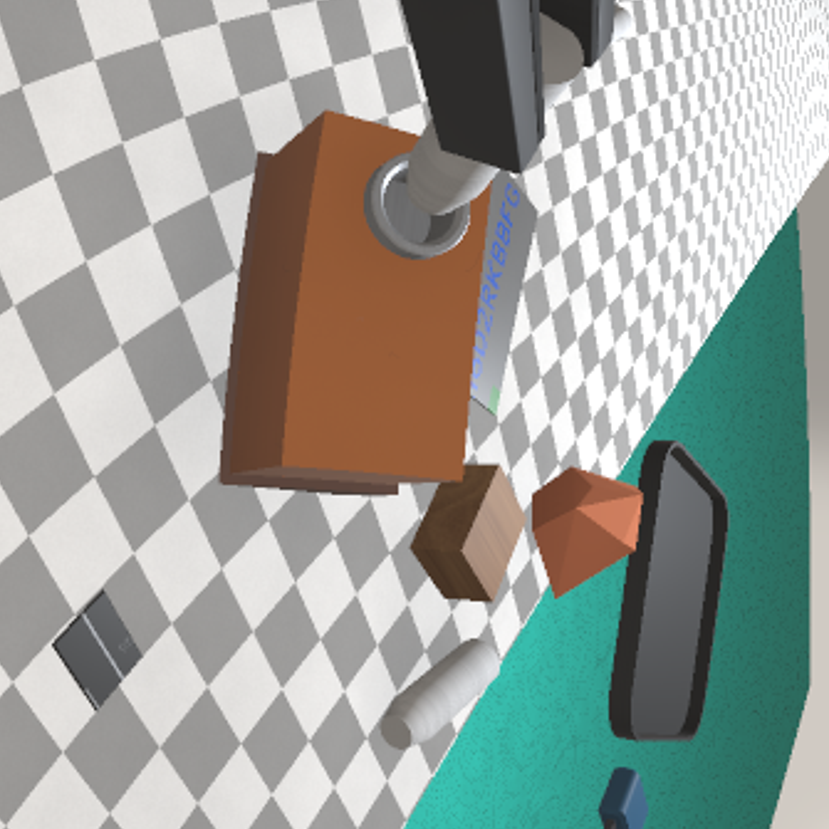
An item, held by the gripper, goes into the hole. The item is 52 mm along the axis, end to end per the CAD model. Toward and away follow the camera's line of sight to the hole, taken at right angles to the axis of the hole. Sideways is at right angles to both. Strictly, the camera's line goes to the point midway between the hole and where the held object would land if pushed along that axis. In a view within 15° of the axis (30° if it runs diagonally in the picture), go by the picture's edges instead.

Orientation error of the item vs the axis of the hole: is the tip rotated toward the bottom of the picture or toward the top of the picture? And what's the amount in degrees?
17° down
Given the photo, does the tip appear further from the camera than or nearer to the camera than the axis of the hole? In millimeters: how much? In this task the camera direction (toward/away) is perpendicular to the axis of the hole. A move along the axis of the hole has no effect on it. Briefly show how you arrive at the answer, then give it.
Tip at (432, 192), hole at (423, 202)
Gap along the axis ≈ 5.7 mm
Pushed straight in, it lands at (419, 199)
Its miss has a component of 2.1 px nearer to the camera
Scale that way ≈ 3.95 px/mm
Offset = 2.1 / 3.95 = 0.5 mm
So: 0.5 mm nearer
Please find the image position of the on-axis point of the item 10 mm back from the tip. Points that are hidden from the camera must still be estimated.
(449, 168)
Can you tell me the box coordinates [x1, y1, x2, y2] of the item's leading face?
[406, 170, 458, 214]
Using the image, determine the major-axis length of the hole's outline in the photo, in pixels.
79
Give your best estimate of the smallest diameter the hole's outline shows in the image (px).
69
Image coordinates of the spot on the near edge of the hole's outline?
(392, 219)
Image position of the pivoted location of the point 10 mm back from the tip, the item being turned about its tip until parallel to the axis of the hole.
(458, 178)
